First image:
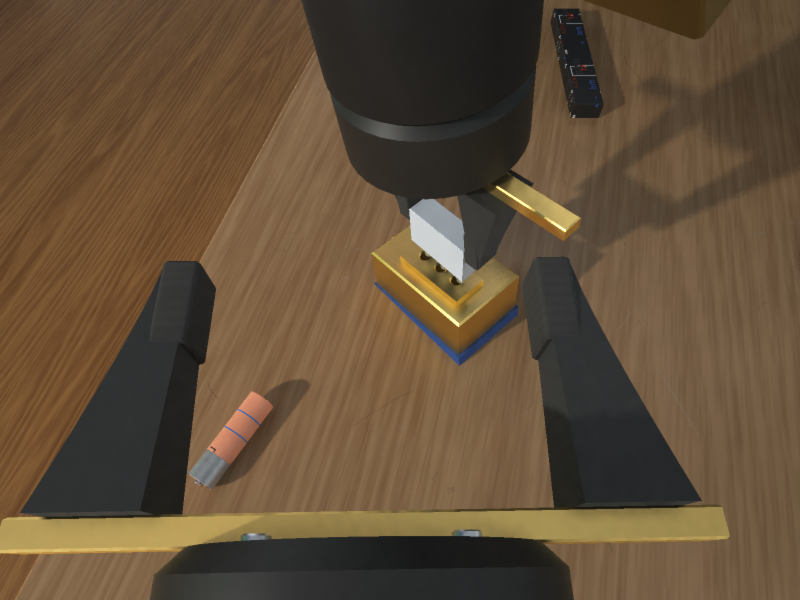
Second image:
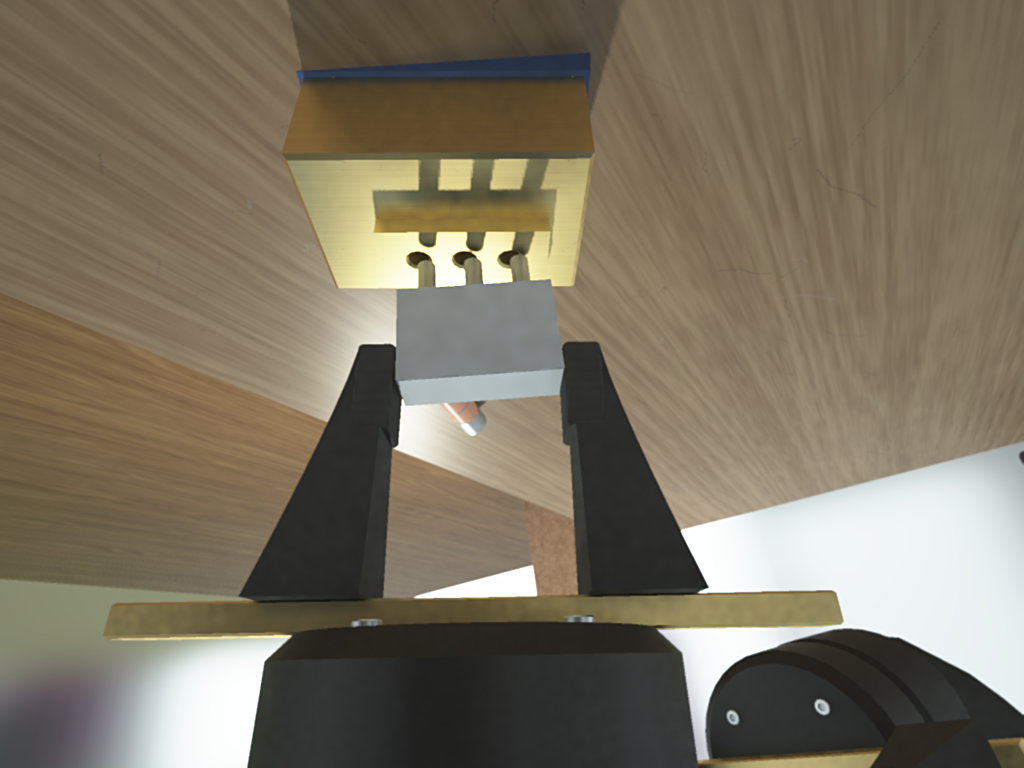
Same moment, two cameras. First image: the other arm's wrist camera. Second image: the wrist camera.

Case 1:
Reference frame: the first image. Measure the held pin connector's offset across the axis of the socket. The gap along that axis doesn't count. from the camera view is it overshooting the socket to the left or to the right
to the right

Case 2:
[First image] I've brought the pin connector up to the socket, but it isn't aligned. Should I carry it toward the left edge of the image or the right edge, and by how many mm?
The left edge, 2 mm

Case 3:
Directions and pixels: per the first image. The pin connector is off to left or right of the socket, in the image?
Right

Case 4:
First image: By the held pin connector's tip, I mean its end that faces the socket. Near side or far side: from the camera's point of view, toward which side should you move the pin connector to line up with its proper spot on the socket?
Far side

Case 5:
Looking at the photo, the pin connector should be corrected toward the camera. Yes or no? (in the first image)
No

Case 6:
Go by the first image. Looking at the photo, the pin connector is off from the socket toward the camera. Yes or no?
Yes

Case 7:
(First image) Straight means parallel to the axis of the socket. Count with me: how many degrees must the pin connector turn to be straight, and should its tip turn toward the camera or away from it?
4 degrees, toward the camera.
